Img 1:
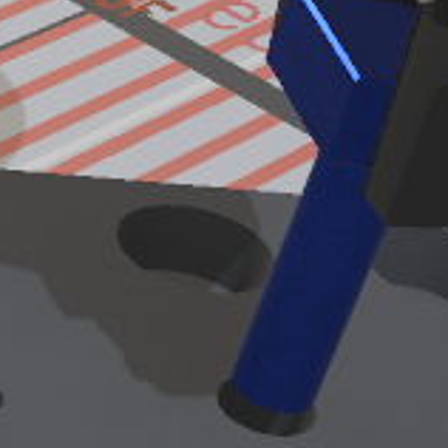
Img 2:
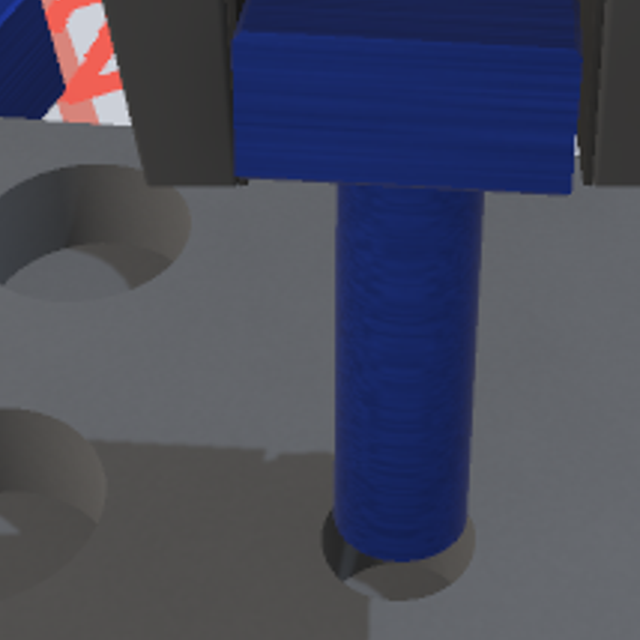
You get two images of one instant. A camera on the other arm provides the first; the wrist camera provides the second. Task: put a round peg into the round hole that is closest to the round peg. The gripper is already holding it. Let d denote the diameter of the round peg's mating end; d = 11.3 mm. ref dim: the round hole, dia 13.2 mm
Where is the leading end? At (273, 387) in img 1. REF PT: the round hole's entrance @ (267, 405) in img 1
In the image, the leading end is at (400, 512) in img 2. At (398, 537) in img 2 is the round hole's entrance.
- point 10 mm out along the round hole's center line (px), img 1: (285, 342)
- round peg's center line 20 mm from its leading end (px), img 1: (324, 260)
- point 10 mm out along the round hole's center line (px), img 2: (399, 455)
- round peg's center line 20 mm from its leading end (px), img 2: (406, 320)
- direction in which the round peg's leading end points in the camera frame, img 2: [-0.03, 0.89, 0.46]
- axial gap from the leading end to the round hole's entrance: 3.1 mm
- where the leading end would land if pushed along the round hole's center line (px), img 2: (400, 537)
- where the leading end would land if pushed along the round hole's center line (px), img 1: (267, 406)
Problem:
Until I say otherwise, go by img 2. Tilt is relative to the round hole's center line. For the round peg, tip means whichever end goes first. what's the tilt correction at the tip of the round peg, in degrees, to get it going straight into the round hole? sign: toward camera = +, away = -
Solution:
-6°
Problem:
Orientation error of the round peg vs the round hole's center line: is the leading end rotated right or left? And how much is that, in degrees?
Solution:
1° left
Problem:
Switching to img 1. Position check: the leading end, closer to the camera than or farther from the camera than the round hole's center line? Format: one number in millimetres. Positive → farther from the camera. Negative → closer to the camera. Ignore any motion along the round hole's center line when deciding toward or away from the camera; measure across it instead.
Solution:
-0.1
